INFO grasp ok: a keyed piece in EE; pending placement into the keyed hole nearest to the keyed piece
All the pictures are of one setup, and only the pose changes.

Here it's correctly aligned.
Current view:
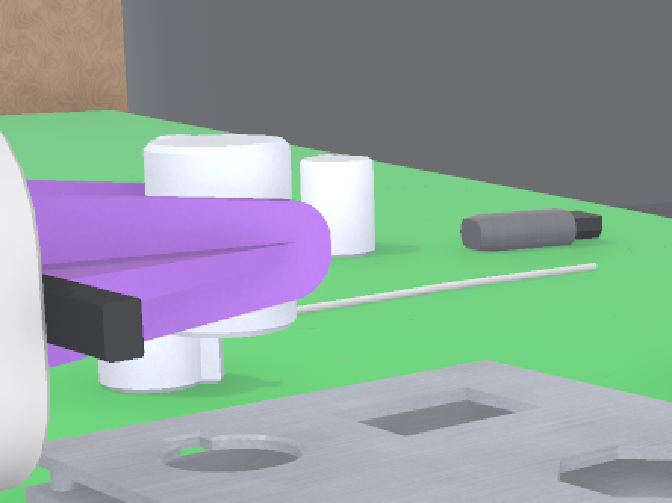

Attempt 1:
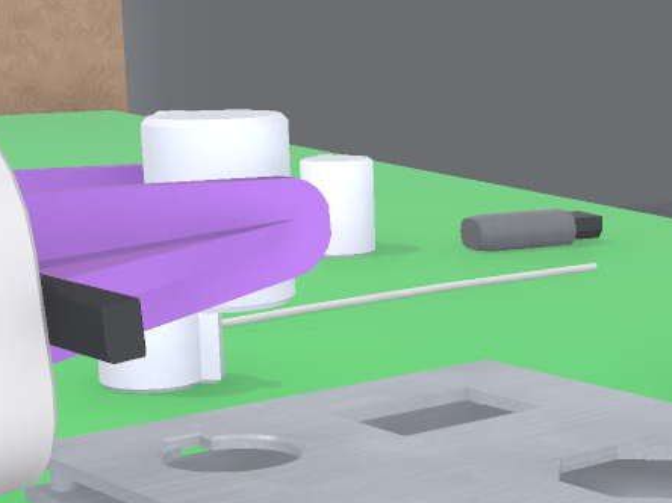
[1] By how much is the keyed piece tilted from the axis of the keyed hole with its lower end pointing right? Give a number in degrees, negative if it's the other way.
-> 0
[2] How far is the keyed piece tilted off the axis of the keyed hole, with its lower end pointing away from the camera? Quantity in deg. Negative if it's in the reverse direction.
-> 0
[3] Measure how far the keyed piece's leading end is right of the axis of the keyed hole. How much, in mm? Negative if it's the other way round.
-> 0.0
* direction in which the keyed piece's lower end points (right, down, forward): [0.02, 0.97, 0.25]

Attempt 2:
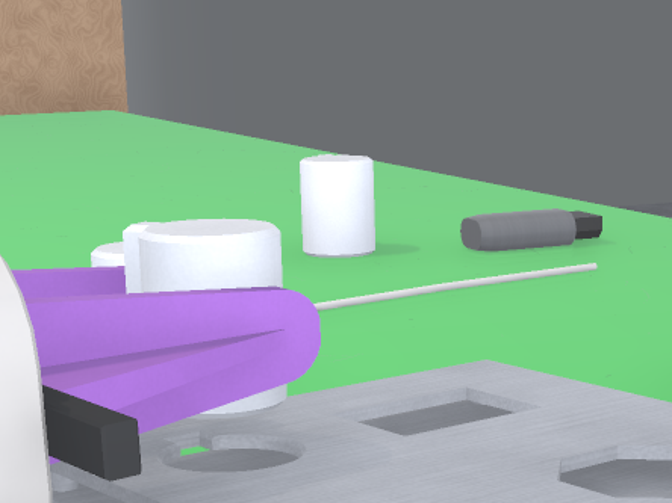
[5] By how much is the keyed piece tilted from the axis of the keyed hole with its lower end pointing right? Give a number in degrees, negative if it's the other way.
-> 0
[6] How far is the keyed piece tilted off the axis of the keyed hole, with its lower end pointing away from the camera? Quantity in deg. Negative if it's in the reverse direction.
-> 0
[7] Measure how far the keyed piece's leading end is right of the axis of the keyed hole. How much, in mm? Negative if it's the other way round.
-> -2.1
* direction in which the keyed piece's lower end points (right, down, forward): [0.01, 0.97, 0.25]

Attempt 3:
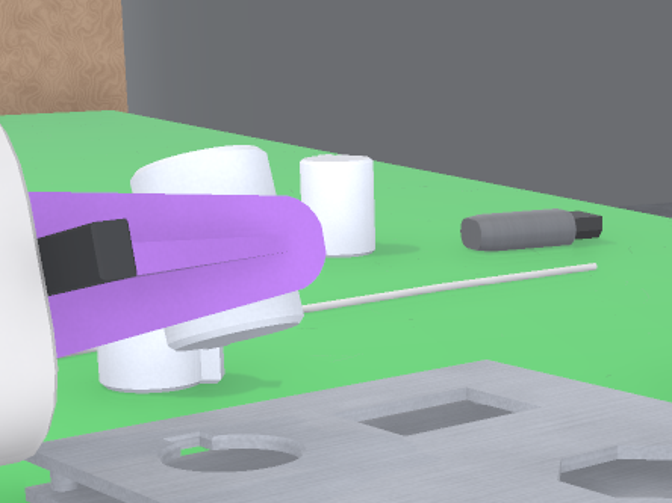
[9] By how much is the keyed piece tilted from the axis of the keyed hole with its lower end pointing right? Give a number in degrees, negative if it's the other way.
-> 10
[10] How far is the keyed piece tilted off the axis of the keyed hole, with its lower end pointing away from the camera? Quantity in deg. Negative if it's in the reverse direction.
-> -15
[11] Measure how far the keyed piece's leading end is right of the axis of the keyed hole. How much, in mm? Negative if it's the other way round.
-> 2.1
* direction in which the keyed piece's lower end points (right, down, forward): [0.22, 0.97, 0.01]

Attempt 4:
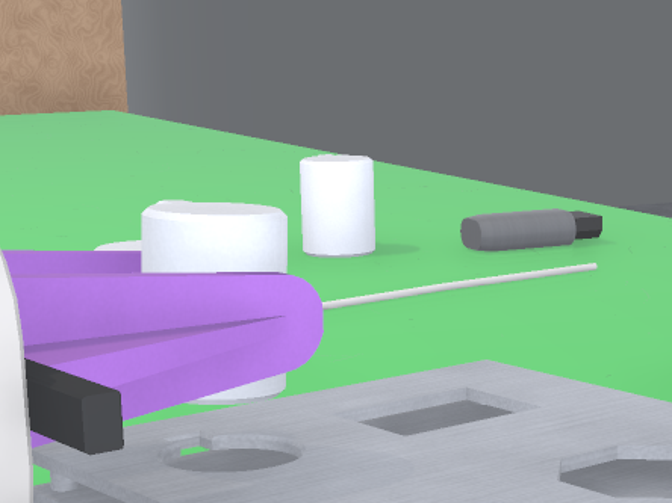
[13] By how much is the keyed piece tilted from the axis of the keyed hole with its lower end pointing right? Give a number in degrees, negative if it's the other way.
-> -3
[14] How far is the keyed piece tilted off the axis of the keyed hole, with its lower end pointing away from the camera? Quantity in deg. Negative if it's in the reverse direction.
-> -1
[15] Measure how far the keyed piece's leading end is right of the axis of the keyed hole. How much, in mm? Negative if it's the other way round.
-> -2.6
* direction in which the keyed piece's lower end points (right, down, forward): [-0.04, 0.97, 0.22]

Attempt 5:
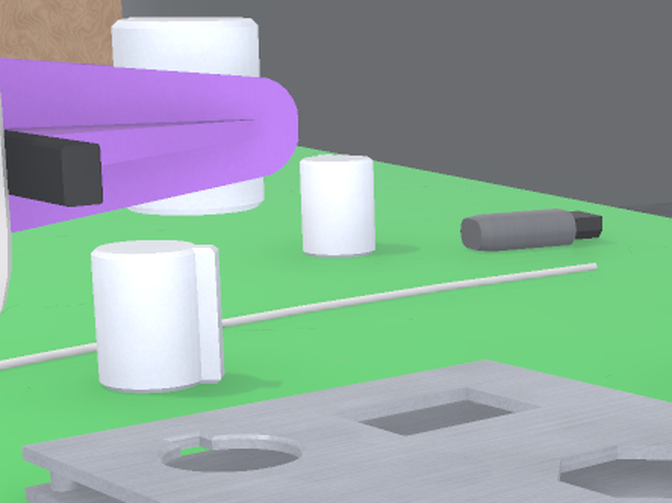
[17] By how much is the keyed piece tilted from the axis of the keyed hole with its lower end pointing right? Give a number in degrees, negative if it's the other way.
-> 0
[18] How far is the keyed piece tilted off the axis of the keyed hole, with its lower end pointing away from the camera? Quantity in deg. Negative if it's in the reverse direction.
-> 0
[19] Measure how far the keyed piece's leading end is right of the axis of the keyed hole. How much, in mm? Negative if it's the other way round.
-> -4.8
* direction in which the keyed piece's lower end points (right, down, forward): [0.01, 0.97, 0.26]

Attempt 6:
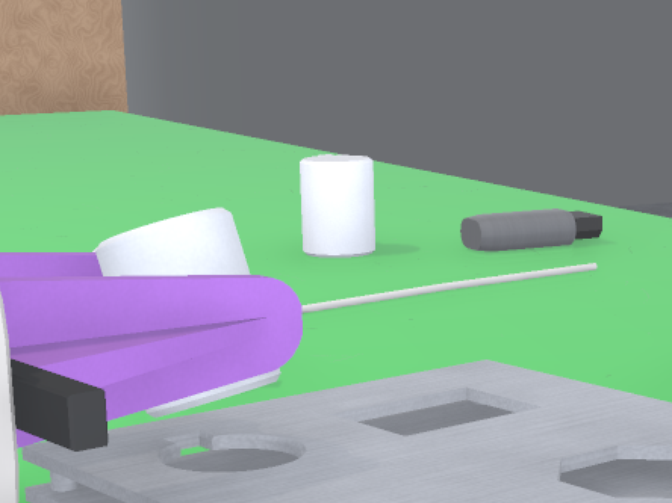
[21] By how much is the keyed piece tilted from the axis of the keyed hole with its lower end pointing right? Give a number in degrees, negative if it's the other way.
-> 14
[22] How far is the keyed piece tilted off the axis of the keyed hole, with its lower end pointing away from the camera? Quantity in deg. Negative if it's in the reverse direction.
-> -12
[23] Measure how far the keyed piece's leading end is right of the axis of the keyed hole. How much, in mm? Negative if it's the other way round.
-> -2.5
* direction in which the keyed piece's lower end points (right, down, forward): [0.29, 0.95, 0.09]
